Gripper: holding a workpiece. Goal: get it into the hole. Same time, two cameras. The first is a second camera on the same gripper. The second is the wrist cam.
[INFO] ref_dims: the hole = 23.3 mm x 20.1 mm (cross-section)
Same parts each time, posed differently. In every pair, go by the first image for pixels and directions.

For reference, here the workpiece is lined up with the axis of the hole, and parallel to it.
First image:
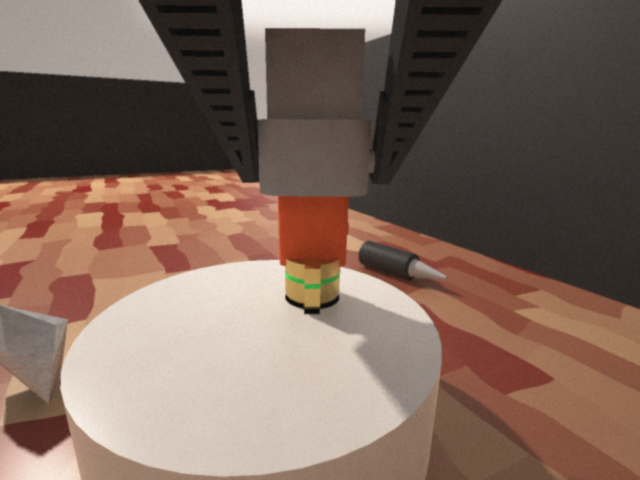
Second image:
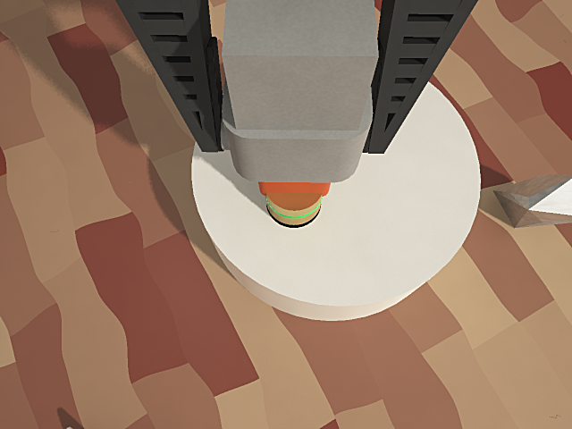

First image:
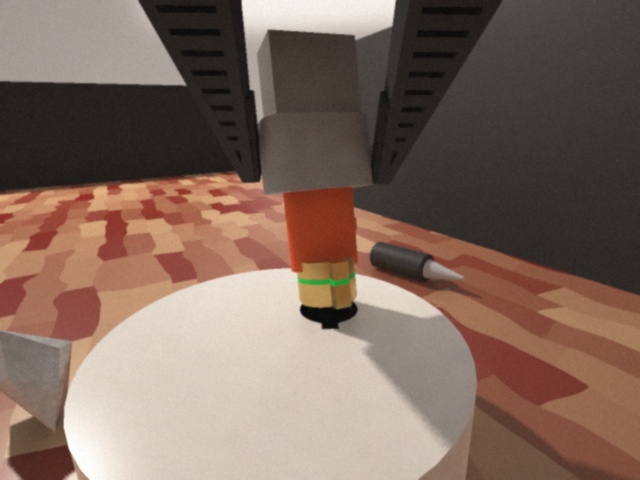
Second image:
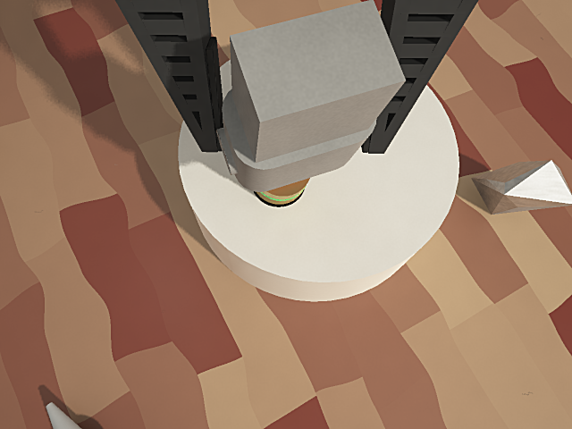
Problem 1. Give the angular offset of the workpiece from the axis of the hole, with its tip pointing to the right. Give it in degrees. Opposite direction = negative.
4

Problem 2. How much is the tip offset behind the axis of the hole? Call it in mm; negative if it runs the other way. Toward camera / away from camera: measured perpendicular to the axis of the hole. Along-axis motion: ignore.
0.1
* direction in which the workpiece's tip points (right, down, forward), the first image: [0.10, 0.99, 0.08]

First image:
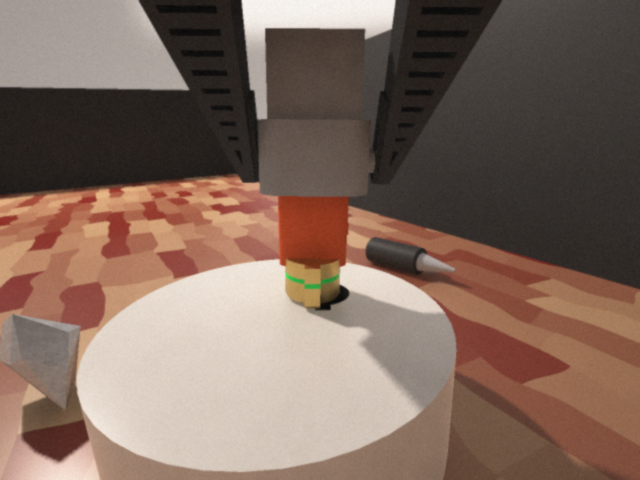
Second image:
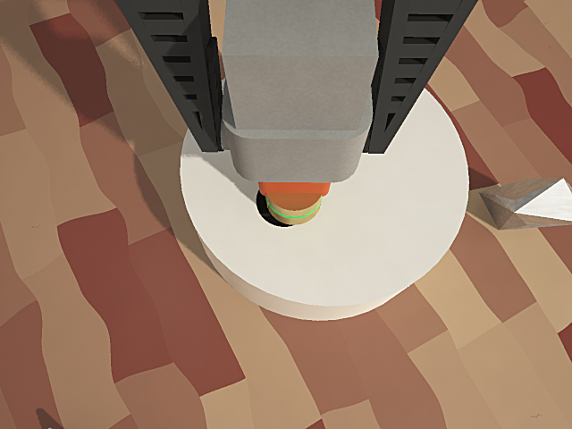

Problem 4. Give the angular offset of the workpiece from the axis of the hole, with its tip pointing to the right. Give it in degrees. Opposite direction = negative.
-3

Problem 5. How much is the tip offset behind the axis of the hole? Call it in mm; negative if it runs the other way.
-0.1
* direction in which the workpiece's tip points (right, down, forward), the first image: [-0.01, 0.96, 0.28]

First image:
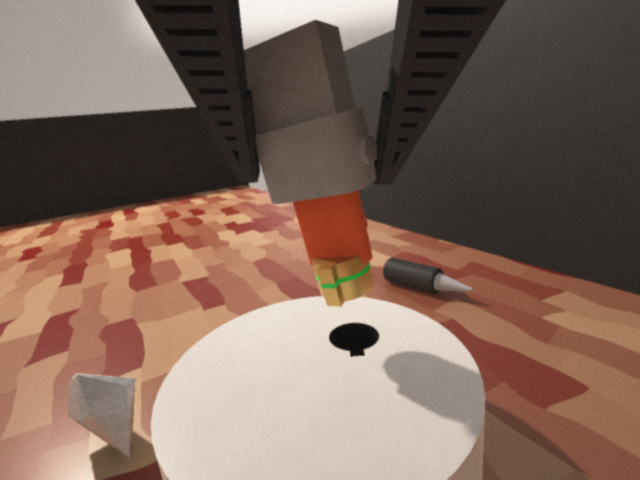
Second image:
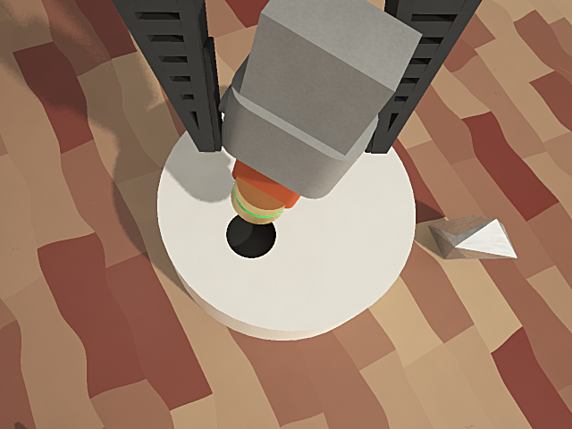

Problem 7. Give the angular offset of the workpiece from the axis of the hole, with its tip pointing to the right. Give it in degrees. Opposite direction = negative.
8

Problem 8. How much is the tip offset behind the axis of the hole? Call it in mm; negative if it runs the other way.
-5.3
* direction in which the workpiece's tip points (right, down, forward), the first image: [0.25, 0.93, 0.28]

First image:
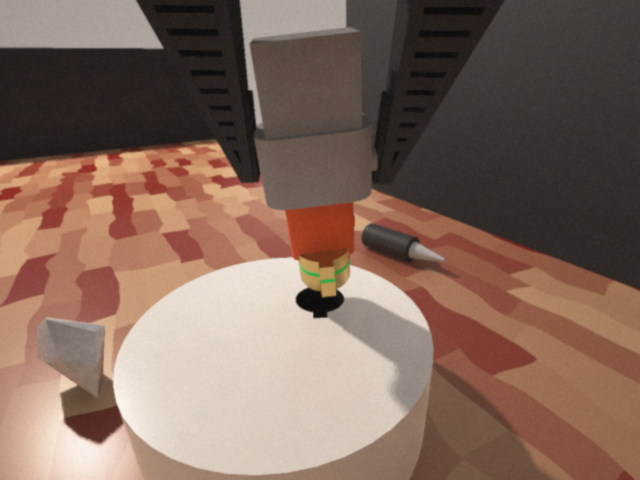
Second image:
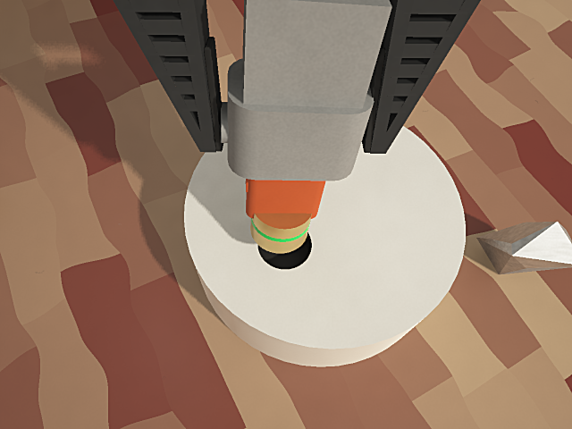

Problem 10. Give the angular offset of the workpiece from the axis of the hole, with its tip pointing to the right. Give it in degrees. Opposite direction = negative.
3
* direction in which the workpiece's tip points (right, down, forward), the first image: [0.09, 0.83, 0.55]

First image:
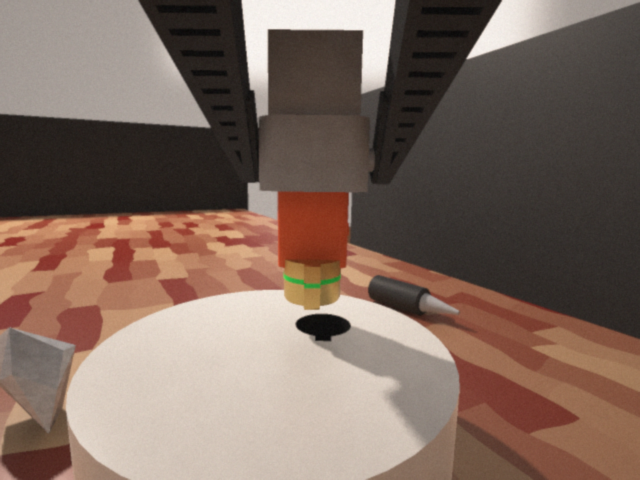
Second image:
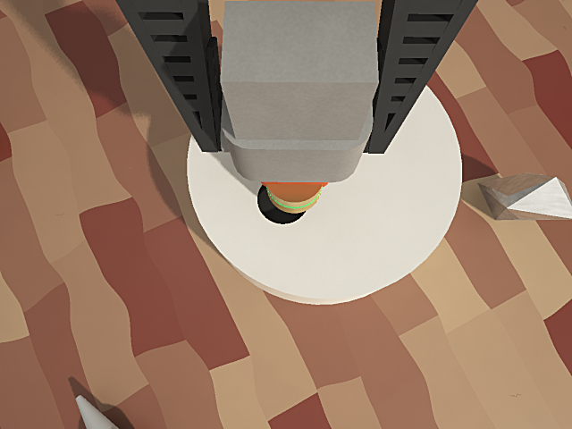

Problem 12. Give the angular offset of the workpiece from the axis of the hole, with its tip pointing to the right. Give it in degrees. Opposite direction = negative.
0

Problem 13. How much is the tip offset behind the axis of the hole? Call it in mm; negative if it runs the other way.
-1.2
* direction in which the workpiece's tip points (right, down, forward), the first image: [-0.01, 0.99, 0.17]
